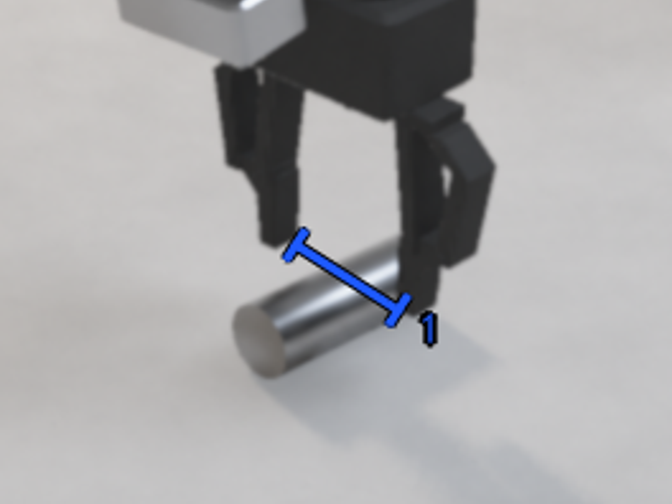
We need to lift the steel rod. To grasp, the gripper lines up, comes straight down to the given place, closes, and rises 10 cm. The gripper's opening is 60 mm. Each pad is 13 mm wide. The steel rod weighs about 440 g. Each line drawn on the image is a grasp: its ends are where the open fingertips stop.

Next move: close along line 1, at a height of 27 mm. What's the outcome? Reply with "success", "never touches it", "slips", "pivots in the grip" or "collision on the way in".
slips
